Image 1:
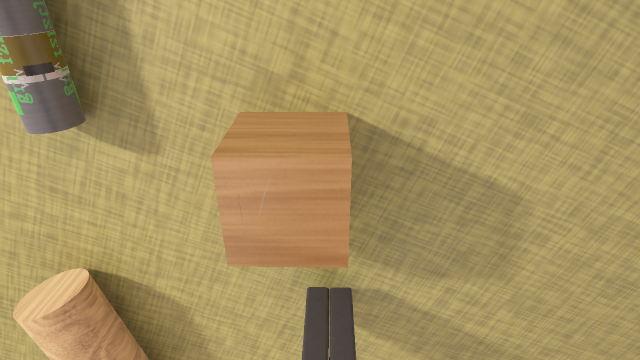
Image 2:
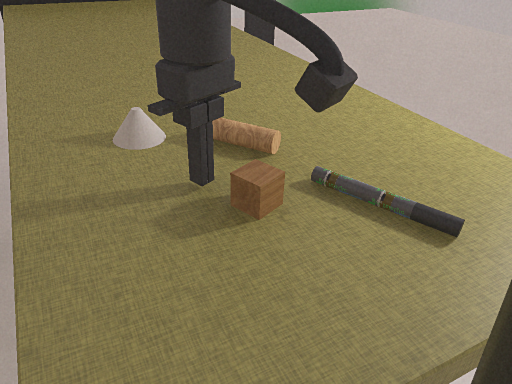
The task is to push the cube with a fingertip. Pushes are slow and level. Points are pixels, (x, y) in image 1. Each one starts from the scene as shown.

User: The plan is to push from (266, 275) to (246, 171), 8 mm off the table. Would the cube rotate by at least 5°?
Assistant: Yes.

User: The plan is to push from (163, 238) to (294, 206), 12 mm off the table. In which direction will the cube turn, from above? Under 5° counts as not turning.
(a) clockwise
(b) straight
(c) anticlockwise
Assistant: c

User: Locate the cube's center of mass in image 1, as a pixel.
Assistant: (290, 184)

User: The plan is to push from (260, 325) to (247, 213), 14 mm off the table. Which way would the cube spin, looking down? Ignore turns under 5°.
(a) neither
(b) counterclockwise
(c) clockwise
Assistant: c

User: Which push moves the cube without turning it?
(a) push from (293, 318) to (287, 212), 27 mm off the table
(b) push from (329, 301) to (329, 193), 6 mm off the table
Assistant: (a)
